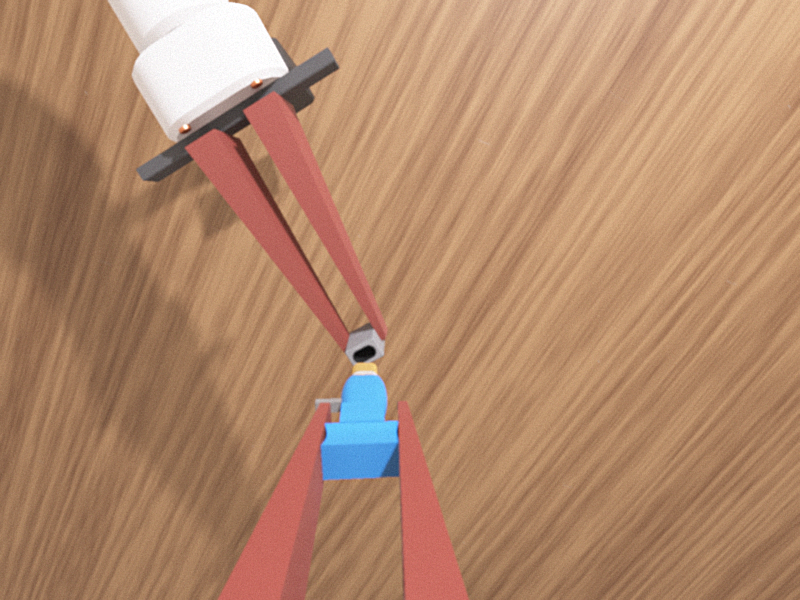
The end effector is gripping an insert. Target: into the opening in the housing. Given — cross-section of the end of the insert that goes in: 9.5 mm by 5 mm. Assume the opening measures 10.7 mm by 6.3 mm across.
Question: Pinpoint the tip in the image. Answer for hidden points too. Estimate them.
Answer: (364, 368)
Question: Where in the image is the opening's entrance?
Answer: (364, 354)
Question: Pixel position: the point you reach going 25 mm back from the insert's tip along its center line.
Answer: (363, 400)
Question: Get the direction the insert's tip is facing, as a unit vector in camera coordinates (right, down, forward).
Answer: [-0.06, -0.29, 0.95]
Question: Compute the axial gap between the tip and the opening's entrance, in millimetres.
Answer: 16.9
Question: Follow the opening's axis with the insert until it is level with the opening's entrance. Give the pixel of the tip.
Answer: (367, 351)
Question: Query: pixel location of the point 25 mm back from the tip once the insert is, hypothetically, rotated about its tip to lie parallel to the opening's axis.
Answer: (360, 400)
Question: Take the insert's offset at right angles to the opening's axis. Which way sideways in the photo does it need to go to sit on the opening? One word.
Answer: left
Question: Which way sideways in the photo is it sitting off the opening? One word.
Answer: right
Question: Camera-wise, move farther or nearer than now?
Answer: Farther
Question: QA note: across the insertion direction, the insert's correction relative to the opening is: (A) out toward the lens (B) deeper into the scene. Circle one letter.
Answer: B
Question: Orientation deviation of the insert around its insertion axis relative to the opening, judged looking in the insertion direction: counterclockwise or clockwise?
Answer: clockwise
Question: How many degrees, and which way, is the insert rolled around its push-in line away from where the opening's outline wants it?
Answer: 29° clockwise.
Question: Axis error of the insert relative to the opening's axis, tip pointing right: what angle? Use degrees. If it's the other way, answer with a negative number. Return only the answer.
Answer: -3
